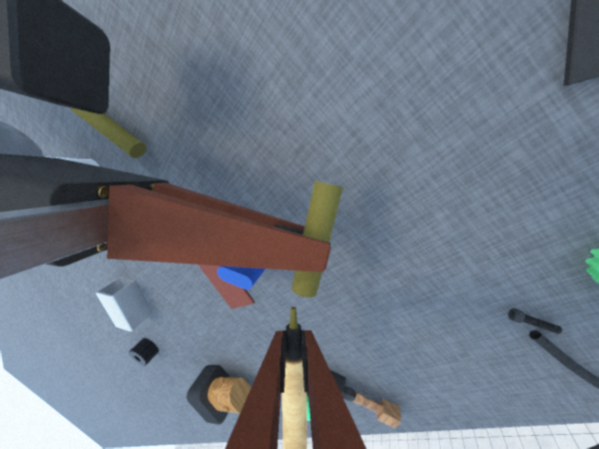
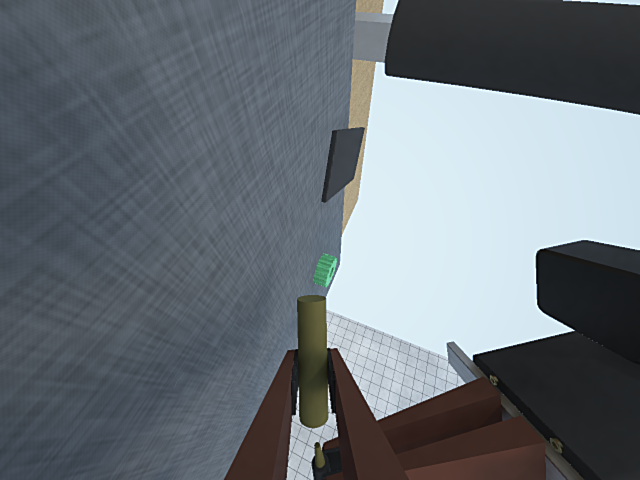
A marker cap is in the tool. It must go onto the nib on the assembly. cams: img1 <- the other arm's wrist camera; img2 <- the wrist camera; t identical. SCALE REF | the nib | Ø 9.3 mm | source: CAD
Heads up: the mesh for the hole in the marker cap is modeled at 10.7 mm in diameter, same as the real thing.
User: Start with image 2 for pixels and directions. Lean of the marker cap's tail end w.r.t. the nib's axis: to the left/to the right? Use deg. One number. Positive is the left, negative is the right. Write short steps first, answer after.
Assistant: Leading end at [313, 417]
50 mm back along its center line: [311, 314]
If it were straight, that would be at [298, 325]
The difference has a component of 16.2 px to the right
At about 2.18 px/mm, that's 16.2 / 2.18 = 7.4 mm
Its tail end leans asin(7.4 / 50) = 9° that way, so its leading end points to the left
=> -9
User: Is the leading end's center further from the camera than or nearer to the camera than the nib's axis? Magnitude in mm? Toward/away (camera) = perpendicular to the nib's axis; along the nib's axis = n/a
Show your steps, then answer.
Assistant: Image 2: leading end at [313, 417], nib at [317, 445]
Image 1: leading end at [304, 290], nib at [293, 307]
Let g be the gap along the axis, d the offset away from image 2's camera, and s the offset to the right in image 2
s ≈ 0.7 mm
In image 2 it looks 10.3 mm out along the axis: 0.61 g + 0.79 d = 10.3
In image 1 it looks 8.5 mm out along the axis: 0.91 g + 0.06 d - 0.42 s = 8.5
Solving: g = 9.3 mm, d = 5.9 mm
=> 5.9 mm further
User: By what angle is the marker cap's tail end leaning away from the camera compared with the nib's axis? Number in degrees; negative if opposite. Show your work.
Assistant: If it were straight, the marker cap would be seen about 42° from end-on
It's seen about 53° from end-on
Its tail end leans 53 - 42 = 11° further from the camera, so its leading end points nearer to the camera
=> 11
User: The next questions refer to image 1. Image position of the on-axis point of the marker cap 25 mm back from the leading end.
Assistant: [314, 247]
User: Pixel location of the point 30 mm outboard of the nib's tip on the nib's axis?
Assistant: [292, 253]
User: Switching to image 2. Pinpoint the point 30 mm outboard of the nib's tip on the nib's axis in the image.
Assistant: [308, 392]
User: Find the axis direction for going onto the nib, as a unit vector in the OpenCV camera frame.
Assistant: [0.13, 0.97, 0.22]
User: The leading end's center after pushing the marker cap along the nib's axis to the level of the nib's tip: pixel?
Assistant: [316, 432]
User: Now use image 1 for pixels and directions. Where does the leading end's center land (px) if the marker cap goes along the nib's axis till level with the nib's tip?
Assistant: [304, 307]
